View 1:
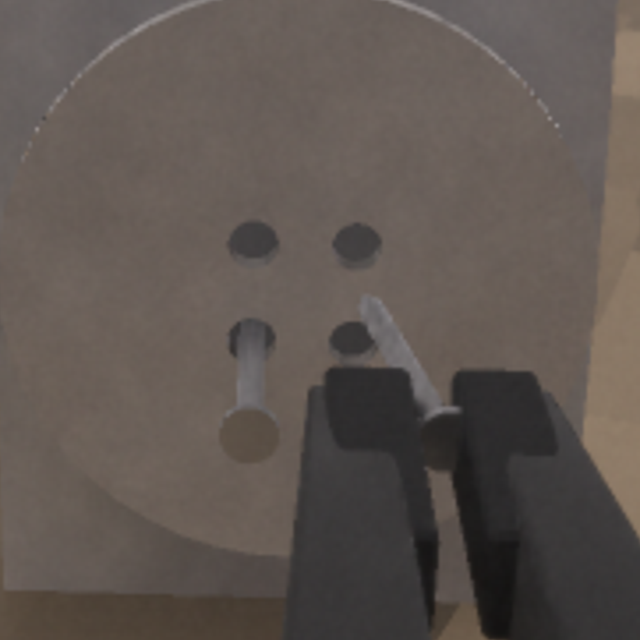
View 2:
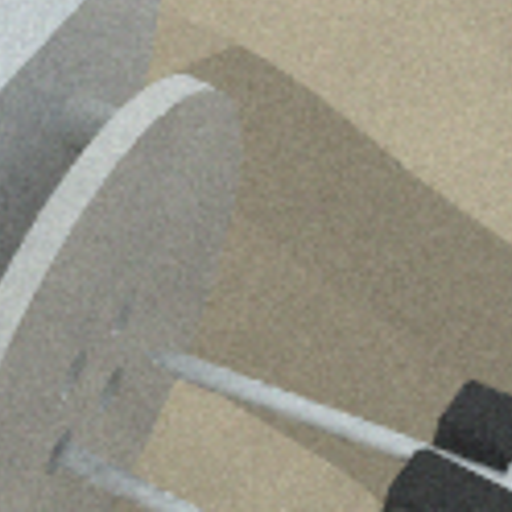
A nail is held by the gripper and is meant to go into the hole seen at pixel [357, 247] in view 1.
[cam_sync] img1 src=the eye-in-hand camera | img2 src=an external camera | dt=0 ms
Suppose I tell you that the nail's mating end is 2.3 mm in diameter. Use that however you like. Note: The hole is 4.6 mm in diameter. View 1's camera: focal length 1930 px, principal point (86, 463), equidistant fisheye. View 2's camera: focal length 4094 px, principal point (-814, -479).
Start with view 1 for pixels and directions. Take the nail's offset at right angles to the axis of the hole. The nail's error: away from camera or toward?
Away from the camera.

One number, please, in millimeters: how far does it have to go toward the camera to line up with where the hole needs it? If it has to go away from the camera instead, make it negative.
+4.0 mm

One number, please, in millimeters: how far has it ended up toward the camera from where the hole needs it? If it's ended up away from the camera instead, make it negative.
-4.0 mm

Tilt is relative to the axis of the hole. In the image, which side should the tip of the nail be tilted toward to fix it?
Right
